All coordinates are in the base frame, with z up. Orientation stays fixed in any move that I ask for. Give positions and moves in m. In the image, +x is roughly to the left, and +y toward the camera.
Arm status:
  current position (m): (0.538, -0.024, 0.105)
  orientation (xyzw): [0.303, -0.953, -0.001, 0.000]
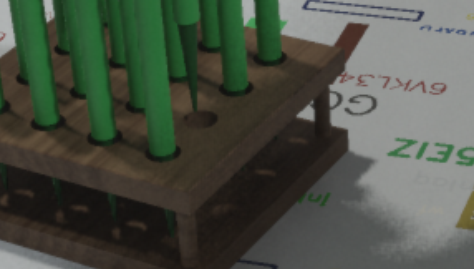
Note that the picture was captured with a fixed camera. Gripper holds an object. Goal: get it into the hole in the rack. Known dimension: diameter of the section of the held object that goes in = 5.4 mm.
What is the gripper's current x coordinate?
0.538 m
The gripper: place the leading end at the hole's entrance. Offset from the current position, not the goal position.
(-0.001, 0.000, -0.003)
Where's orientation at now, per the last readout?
[0.303, -0.953, -0.001, 0.000]
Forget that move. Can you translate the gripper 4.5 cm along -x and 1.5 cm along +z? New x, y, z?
(0.493, -0.024, 0.120)
